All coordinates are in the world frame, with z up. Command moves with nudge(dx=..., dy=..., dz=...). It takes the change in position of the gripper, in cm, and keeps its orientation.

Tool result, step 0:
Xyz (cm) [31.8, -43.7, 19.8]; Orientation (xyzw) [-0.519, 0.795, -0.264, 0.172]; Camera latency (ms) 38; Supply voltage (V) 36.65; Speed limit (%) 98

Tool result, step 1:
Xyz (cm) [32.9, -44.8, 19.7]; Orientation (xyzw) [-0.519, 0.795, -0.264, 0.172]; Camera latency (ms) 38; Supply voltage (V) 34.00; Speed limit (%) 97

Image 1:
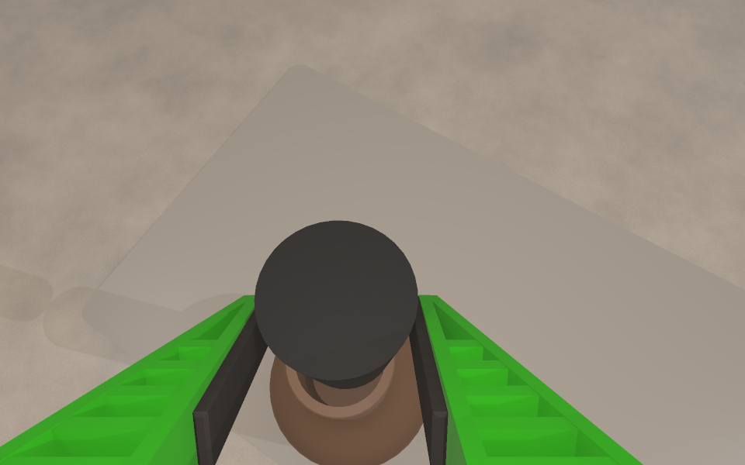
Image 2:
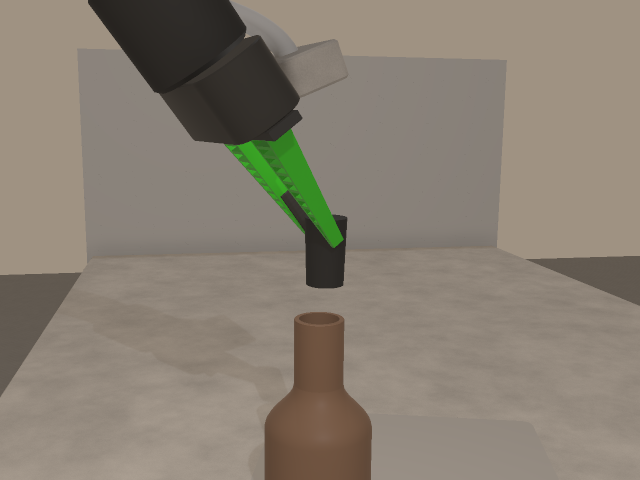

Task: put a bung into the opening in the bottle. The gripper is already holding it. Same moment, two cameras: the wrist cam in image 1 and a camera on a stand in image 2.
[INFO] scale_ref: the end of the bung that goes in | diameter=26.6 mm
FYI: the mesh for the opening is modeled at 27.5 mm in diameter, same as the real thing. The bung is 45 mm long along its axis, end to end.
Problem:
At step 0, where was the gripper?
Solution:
[31.8, -43.7, 19.8]
